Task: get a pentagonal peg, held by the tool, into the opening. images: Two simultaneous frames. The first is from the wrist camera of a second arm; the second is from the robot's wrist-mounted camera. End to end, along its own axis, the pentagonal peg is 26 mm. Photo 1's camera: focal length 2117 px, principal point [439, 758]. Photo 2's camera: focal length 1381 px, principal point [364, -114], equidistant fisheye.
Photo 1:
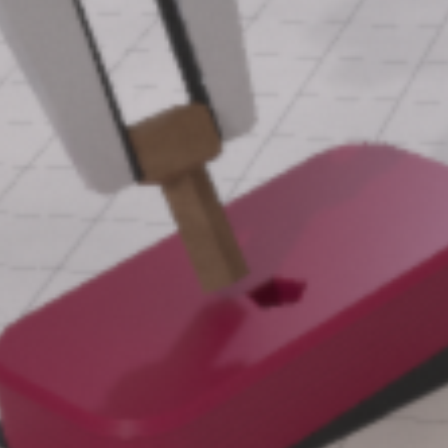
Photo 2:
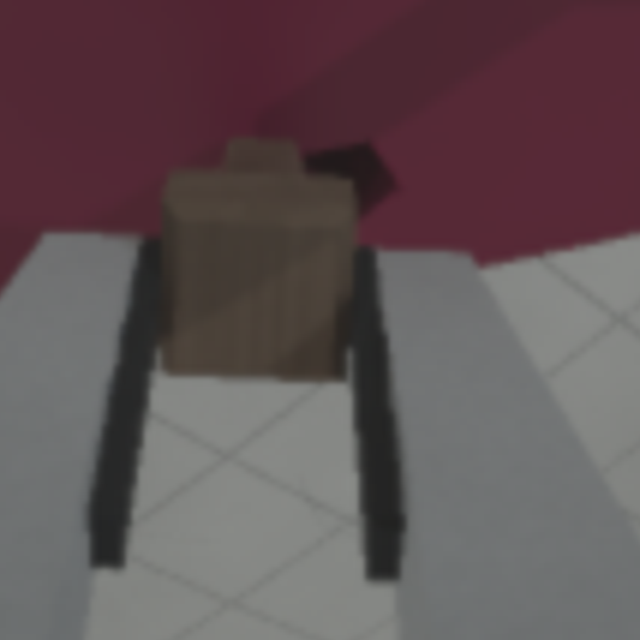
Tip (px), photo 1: [224, 283]
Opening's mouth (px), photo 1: [277, 292]
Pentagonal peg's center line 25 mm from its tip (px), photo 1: [158, 123]
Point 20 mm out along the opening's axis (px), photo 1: [256, 172]
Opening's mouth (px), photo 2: [344, 186]
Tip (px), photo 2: [260, 180]
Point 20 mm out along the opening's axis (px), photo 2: [368, 362]
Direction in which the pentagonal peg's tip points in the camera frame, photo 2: [-0.06, -0.07, 1.00]
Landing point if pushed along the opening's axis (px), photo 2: [259, 157]
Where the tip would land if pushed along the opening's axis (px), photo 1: [227, 300]

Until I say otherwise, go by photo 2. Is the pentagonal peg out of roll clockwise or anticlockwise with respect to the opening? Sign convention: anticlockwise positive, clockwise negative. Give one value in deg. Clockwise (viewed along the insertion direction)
-15

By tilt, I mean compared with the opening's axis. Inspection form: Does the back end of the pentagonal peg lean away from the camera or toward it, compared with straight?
The back end leans 23° toward the camera.

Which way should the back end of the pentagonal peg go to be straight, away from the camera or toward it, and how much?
Away from the camera, 23 degrees.

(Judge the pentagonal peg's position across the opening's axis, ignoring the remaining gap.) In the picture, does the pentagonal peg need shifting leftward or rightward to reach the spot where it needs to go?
It needs shifting rightward.

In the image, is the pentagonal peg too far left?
Yes

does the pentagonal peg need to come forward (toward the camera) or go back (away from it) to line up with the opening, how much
back, 4 mm

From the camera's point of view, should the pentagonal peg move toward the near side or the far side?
Toward the far side.

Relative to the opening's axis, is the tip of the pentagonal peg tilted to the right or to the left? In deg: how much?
Right, 1°

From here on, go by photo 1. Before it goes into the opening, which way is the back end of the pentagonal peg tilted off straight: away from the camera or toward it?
The back end is tilted 20° away from the camera.

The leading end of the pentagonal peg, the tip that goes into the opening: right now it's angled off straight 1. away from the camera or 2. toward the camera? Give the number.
2

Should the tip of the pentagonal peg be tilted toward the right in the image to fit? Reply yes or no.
no

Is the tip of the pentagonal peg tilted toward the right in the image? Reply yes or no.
yes
